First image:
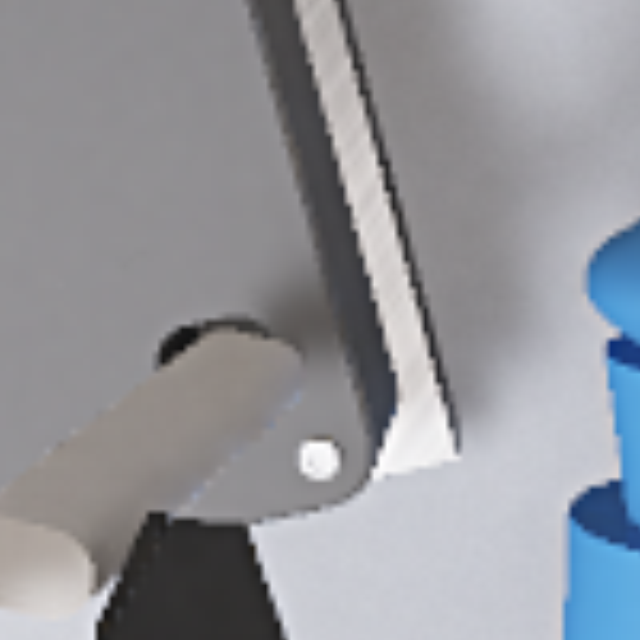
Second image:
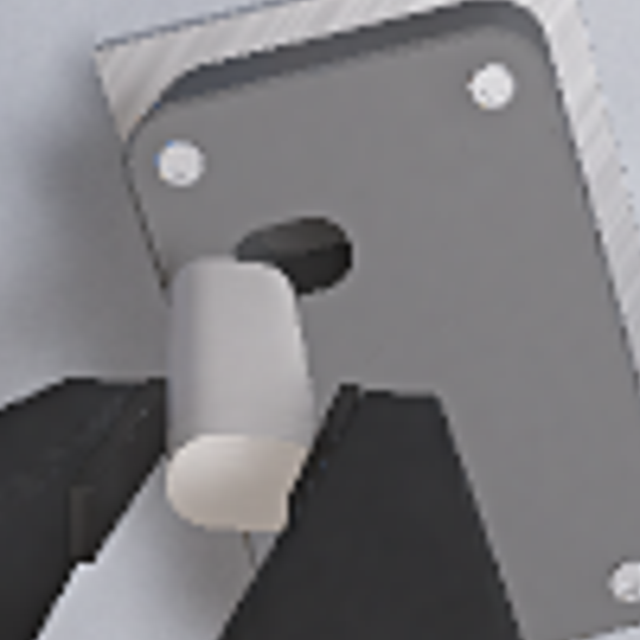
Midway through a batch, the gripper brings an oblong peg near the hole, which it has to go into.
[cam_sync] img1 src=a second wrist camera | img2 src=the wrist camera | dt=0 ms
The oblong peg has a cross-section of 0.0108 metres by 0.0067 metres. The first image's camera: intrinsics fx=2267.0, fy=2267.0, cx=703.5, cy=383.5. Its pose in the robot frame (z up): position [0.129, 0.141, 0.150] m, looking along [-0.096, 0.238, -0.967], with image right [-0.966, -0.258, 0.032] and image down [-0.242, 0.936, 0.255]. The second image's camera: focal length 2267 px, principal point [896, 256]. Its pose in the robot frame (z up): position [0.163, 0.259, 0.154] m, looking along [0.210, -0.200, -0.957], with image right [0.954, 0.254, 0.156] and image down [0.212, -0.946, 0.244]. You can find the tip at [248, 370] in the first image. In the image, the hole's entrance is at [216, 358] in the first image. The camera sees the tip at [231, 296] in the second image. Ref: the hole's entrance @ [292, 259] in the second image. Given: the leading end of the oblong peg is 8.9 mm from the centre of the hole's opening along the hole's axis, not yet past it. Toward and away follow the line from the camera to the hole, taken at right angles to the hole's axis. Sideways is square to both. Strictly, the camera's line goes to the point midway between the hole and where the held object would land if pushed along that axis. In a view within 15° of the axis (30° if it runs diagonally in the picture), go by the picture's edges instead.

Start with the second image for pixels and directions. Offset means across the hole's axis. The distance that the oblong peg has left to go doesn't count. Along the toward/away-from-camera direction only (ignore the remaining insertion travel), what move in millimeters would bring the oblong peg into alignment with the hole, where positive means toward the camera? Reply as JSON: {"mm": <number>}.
{"mm": 3}
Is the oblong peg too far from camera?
Yes
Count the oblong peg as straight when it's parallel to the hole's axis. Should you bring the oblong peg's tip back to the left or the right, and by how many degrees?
The right, 7°
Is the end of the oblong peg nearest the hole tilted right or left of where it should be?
left
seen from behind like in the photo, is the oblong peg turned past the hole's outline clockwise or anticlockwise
clockwise
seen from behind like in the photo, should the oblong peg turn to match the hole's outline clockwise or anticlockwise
anticlockwise
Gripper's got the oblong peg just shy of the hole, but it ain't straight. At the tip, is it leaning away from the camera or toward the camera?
Away
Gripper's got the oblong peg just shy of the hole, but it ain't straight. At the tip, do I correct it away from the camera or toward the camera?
Toward
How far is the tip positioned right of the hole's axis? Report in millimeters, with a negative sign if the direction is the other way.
-4
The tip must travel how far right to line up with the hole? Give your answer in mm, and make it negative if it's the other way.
4
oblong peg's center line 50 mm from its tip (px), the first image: [33, 554]
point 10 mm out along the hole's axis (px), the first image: [197, 385]
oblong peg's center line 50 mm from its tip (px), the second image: [246, 471]
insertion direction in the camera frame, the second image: [-0.16, -0.24, 0.96]
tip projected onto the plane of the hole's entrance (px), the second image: [243, 272]
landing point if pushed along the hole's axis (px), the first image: [264, 347]
